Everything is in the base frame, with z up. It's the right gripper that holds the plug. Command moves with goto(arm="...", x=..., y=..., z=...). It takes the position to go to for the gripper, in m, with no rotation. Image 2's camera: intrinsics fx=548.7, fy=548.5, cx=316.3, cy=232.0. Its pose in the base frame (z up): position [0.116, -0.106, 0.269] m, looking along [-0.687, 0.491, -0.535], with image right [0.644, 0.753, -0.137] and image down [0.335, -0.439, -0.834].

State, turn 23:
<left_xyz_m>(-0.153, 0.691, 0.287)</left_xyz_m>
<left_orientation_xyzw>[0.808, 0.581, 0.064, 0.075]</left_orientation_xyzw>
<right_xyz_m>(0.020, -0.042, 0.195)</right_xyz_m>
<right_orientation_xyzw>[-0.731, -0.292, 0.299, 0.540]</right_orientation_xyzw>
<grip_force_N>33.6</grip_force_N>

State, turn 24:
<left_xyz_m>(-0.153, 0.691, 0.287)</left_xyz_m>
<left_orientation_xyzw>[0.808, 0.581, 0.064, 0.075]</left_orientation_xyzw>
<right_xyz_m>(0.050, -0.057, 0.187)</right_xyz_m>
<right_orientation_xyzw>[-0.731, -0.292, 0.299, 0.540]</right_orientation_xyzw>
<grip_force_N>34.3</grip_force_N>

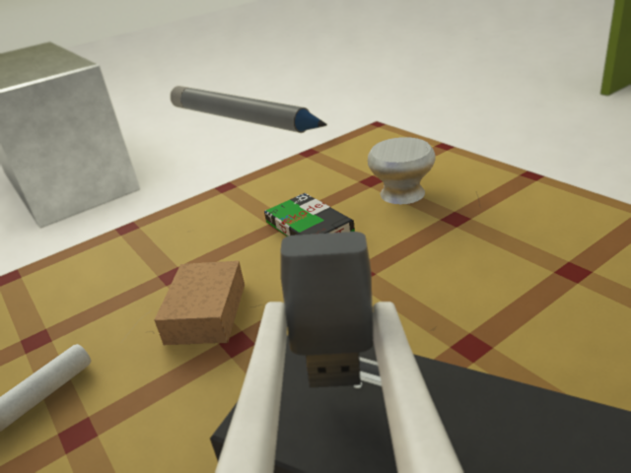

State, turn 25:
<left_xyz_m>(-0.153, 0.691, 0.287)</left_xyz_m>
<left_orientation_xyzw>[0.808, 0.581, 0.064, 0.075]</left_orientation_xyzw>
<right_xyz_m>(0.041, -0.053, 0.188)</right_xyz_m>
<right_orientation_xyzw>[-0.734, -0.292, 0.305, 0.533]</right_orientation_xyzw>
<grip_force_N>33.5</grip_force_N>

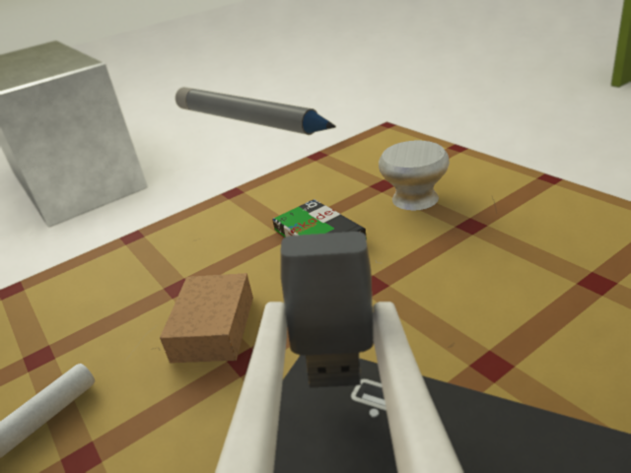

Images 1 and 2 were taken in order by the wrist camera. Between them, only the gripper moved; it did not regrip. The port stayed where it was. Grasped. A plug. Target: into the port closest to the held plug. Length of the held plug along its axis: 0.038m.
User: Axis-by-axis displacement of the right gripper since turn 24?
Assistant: (-0.009, 0.004, 0.001)

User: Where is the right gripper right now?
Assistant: (0.041, -0.053, 0.188)

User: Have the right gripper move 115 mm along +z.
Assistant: goto(arm="right", x=0.041, y=-0.053, z=0.303)

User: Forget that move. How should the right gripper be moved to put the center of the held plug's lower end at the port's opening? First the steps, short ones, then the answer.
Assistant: Now at (0.041, -0.053, 0.188)
Move by (0.008, 0.008, -0.006)
x: 0.041 + 0.008 = 0.049
y: -0.053 + 0.008 = -0.045
z: 0.188 - 0.006 = 0.182
So: goto(arm="right", x=0.049, y=-0.045, z=0.182)
